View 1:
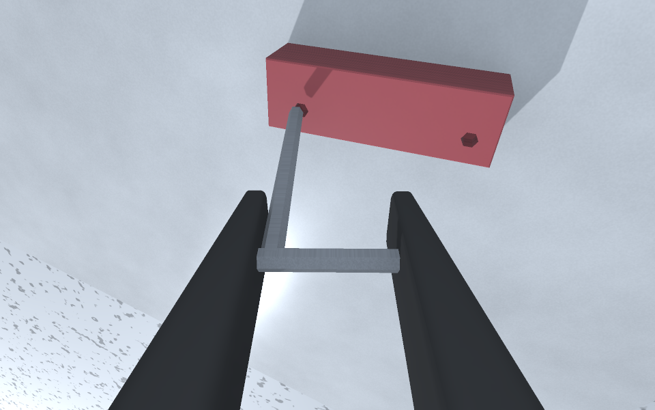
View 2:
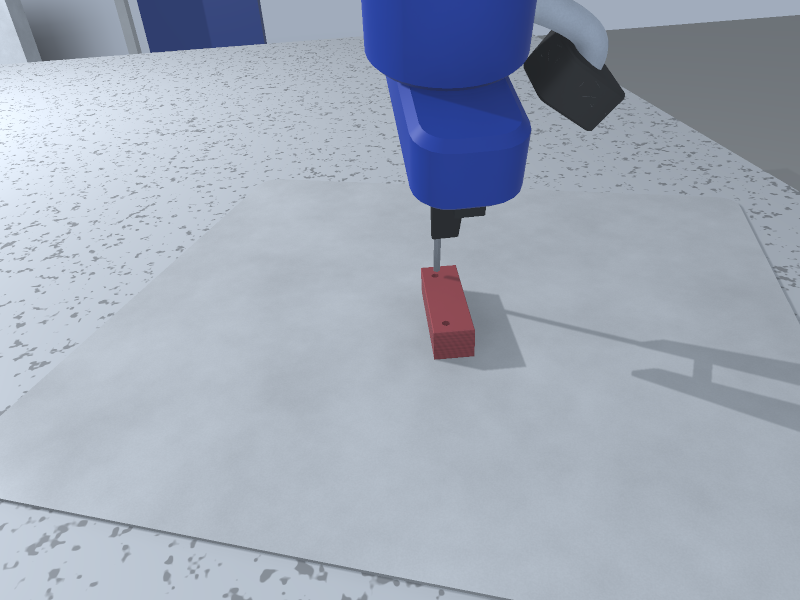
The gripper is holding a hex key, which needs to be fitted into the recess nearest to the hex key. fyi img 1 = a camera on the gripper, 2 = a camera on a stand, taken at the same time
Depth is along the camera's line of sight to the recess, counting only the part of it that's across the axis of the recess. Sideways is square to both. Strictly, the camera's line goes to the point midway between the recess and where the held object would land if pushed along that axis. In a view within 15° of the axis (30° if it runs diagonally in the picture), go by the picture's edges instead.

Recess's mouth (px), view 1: (300,110)
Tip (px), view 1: (296,112)
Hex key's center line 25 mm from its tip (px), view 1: (289,149)
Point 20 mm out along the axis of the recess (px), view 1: (277,136)
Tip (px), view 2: (436,269)
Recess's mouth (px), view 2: (435,275)
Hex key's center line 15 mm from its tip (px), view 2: (437,253)
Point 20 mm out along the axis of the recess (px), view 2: (434,248)
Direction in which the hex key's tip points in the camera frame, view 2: [0.02, 0.65, 0.76]
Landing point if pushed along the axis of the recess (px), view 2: (436,275)
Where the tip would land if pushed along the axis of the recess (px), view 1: (300,107)

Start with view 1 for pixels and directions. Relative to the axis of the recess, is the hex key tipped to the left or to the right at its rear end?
Right

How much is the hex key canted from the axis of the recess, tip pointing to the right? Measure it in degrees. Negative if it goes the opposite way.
-13

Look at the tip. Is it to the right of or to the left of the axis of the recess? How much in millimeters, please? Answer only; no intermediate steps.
1 mm left

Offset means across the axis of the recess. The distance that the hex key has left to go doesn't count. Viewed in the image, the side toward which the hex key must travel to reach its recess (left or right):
Right
